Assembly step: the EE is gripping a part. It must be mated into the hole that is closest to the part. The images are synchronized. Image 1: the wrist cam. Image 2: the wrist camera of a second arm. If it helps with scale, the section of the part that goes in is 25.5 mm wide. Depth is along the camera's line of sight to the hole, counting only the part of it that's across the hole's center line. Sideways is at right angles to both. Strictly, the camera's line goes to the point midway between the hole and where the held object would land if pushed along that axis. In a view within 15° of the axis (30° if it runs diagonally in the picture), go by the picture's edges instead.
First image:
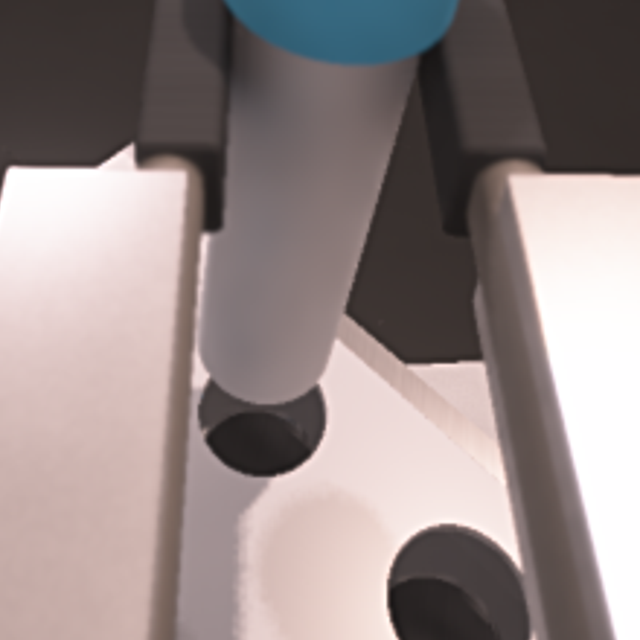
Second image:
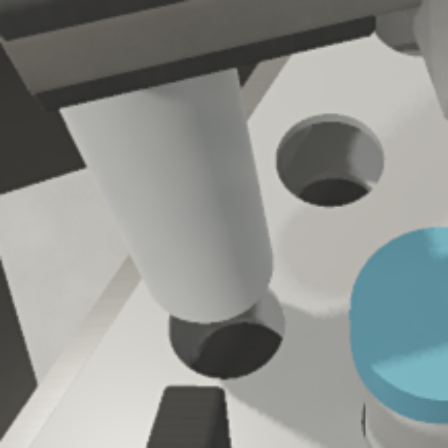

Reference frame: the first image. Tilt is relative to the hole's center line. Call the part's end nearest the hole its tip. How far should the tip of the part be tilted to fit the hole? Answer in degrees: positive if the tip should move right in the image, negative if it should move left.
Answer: +3°

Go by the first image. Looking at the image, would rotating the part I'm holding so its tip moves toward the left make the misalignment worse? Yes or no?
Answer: Yes

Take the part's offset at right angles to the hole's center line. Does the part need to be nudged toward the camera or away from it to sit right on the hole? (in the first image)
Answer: Away from it

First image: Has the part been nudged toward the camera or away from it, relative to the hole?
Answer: Toward it

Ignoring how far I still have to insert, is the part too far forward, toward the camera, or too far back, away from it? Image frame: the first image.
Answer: It's too far forward.

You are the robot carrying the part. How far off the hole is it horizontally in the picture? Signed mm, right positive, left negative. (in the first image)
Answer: -1.4 mm

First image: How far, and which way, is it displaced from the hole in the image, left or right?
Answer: 1.4 mm left

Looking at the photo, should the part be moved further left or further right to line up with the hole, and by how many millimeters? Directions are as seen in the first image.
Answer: Further right, 1.4 mm
